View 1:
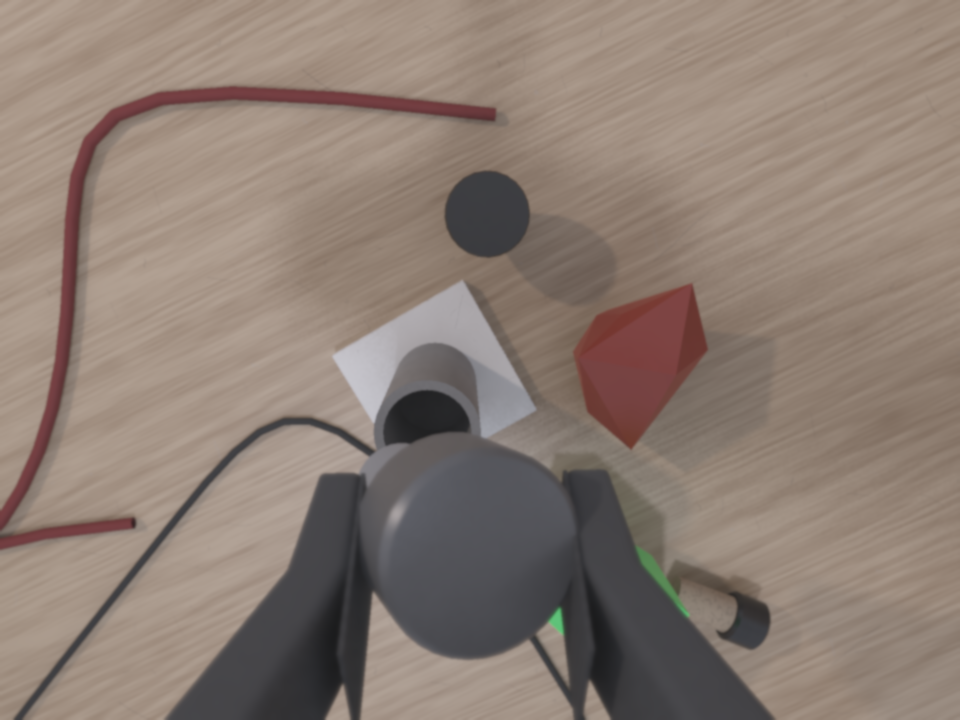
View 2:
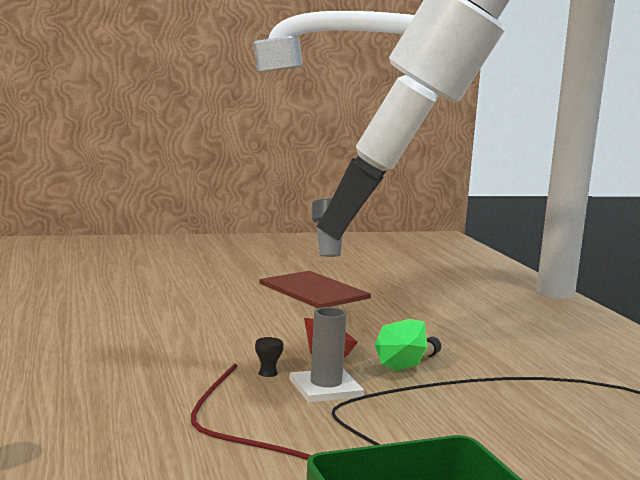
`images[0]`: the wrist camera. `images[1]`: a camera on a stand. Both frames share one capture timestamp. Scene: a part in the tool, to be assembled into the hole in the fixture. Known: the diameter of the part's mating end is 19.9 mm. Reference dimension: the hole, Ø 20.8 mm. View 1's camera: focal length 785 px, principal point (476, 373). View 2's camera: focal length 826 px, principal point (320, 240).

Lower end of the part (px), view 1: (399, 488)
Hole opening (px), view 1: (427, 432)
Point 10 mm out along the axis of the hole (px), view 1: (425, 444)
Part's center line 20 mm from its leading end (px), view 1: (434, 515)
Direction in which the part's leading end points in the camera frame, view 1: [-0.36, -0.07, 0.93]
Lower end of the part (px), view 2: (330, 255)
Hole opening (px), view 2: (330, 312)
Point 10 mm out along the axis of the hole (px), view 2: (331, 299)
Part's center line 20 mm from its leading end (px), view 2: (330, 229)
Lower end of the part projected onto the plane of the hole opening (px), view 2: (326, 312)
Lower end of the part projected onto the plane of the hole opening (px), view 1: (414, 422)

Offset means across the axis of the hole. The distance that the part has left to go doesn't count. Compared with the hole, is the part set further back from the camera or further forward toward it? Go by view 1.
Further forward

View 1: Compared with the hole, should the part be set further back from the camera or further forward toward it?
Further back

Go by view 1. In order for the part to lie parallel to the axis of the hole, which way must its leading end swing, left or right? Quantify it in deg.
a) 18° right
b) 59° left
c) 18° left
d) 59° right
a

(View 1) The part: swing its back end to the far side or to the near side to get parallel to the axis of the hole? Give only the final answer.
Far side

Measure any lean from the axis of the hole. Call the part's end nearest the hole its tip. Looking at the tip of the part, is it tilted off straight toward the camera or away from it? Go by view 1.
Away

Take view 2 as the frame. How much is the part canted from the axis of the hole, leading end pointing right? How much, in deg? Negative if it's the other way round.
+3

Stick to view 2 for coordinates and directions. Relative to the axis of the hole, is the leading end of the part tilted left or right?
Right

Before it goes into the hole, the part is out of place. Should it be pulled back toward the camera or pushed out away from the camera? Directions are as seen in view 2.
Pushed out
